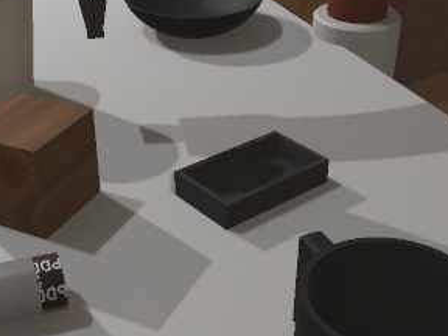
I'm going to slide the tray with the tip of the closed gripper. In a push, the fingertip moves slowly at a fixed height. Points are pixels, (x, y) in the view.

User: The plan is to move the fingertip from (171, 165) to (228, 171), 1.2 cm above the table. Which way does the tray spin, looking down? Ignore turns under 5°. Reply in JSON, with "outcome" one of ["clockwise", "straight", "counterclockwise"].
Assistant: {"outcome": "counterclockwise"}
